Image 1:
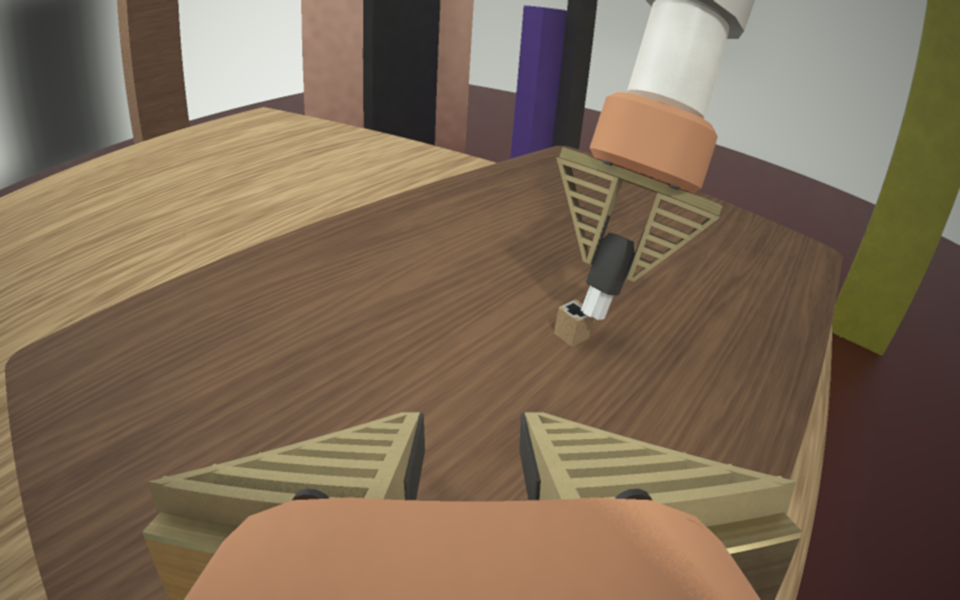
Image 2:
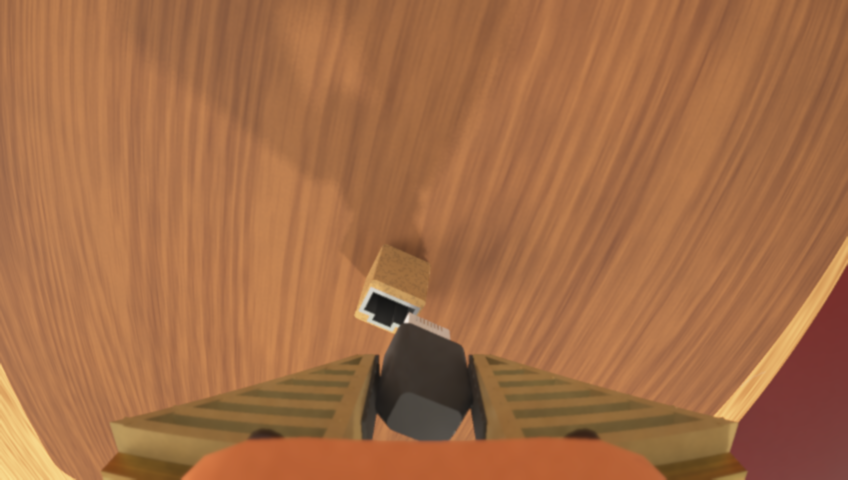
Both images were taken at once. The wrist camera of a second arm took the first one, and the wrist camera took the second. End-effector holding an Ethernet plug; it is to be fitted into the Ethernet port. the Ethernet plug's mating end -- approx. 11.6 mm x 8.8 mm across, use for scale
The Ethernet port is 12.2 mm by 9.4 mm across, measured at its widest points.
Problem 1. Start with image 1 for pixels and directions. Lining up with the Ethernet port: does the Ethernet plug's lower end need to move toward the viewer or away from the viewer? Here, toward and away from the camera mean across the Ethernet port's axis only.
Away
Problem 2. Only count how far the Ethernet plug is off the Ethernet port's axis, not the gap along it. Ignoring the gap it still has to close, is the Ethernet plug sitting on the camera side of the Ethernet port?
Yes
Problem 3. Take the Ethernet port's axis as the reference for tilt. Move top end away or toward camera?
toward
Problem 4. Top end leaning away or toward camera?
away
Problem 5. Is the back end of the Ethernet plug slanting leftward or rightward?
It slants rightward.
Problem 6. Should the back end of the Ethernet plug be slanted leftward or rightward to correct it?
It should be slanted leftward.
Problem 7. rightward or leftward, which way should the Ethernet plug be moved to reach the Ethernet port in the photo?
leftward
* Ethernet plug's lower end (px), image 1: [592, 315]
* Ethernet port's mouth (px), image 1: [577, 309]
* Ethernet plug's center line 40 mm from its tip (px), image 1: [618, 244]
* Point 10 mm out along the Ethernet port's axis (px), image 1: [580, 294]
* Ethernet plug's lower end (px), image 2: [423, 331]
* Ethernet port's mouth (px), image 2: [389, 309]
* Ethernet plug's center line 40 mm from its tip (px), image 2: [423, 409]
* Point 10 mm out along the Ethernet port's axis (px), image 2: [383, 334]
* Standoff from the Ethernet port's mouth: 3 mm
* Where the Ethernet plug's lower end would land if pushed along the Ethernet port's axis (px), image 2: [424, 324]
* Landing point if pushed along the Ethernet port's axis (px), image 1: [591, 319]
